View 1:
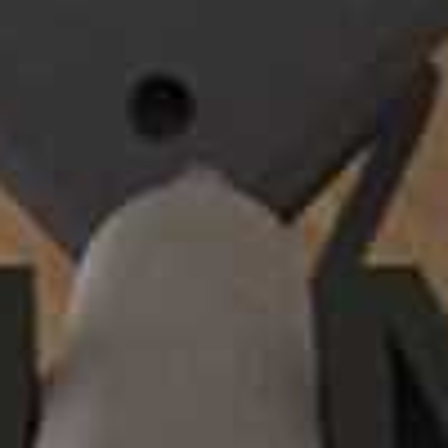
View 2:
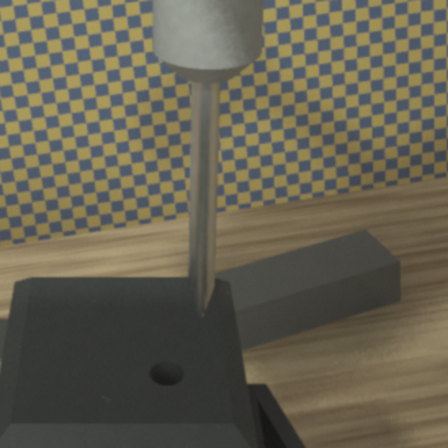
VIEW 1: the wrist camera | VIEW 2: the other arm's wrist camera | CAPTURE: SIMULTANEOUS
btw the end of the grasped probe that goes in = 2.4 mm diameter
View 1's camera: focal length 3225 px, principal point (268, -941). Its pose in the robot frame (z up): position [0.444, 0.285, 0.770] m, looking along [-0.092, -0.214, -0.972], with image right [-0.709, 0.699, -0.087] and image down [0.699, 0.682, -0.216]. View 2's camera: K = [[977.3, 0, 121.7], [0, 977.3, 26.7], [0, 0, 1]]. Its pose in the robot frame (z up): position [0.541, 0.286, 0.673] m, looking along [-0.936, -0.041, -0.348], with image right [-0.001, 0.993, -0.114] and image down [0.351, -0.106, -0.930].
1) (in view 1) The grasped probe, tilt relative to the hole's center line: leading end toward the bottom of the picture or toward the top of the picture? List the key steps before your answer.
Leading end at (202, 178)
30 mm back along its center line: (190, 332)
If it were straight, that would be at (174, 355)
The difference has a component of 23.7 px toward the top of the picture
At about 28.92 px/mm, that's 23.7 / 28.92 = 0.8 mm
Its back end leans asin(0.8 / 30) = 2° that way, so its leading end points toward the bottom of the picture
Final answer: Down
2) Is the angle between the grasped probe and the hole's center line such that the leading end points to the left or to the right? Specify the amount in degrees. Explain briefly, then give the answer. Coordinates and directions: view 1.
Leading end at (202, 178)
30 mm back along its center line: (190, 332)
If it were straight, that would be at (174, 355)
The difference has a component of 15.6 px to the right
At about 27.7 px/mm, that's 15.6 / 27.7 = 0.6 mm
Its back end leans asin(0.6 / 30) = 1° that way, so its leading end points to the left
Final answer: Left, 1°
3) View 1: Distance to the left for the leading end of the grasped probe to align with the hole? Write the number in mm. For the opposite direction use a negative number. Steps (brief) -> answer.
Leading end at (202, 178), hole at (160, 108)
Gap along the axis ≈ 6.0 mm
Pushed straight in, it lands at (206, 151)
Its miss has a component of 45.9 px to the right
Scale that way ≈ 21.19 px/mm
Offset = 45.9 / 21.19 = 2.2 mm
Final answer: 2.2
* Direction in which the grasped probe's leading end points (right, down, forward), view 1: [-0.01, 0.16, 0.99]
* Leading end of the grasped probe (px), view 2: (200, 318)
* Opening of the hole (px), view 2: (166, 373)
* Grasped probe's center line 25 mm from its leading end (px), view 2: (206, 57)
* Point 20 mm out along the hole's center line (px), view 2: (170, 182)
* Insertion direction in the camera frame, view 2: [0.00, 0.93, 0.36]
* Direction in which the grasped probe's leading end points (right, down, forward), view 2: [0.01, 0.94, 0.33]
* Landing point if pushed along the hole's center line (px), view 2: (198, 372)
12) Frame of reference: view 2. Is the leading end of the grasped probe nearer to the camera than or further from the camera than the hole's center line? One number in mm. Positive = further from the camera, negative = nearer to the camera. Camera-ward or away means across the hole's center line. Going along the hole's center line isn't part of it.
0.4
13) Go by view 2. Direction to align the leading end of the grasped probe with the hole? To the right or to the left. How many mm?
Left, 2.9 mm
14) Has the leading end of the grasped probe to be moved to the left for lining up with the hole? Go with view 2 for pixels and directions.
Yes
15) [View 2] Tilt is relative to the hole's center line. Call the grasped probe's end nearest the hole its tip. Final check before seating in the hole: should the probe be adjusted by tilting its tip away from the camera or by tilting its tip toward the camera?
It should be adjusted by tilting its tip 2° away from the camera.
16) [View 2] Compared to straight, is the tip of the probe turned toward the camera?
Yes
